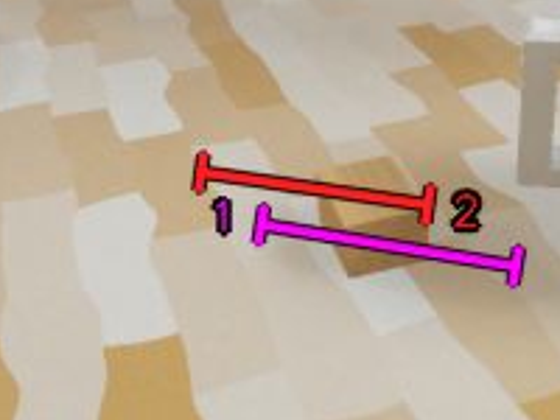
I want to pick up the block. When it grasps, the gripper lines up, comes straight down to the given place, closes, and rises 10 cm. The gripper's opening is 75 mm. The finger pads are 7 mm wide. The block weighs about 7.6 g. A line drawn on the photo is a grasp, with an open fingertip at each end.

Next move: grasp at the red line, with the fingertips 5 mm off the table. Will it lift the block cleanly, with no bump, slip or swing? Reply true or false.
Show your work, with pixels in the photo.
Open fingertips: (201, 172) and (427, 204)
Way in: clear.
The fingers overlap it by 13 mm from their tips.
They only catch its edge, so the first finger pushes it aside.
Answer: false
